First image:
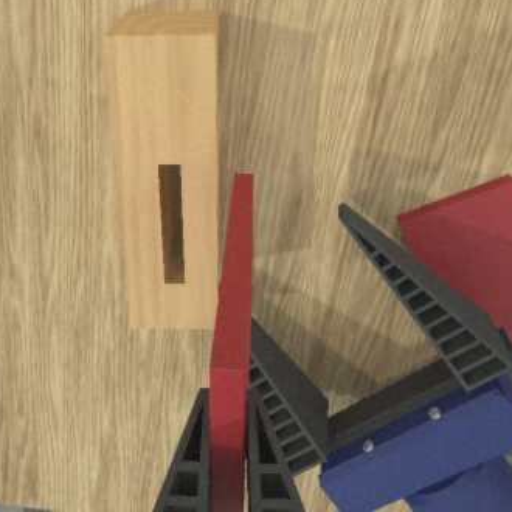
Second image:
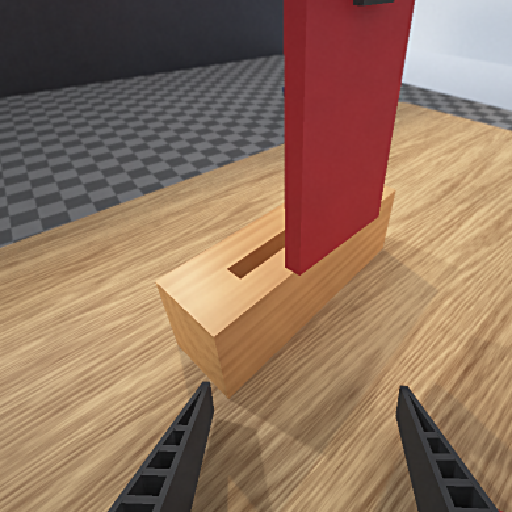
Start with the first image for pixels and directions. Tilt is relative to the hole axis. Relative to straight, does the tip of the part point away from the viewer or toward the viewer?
away

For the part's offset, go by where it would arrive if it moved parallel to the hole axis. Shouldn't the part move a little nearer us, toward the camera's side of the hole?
No

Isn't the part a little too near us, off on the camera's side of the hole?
Yes

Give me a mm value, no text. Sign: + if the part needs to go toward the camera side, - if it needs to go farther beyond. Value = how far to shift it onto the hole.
-5.9

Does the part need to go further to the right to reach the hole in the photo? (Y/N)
N

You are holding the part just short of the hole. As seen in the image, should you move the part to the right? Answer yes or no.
No

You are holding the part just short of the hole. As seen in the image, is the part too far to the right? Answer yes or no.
Yes

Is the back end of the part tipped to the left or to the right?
left

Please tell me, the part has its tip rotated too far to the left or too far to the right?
Too far to the right.
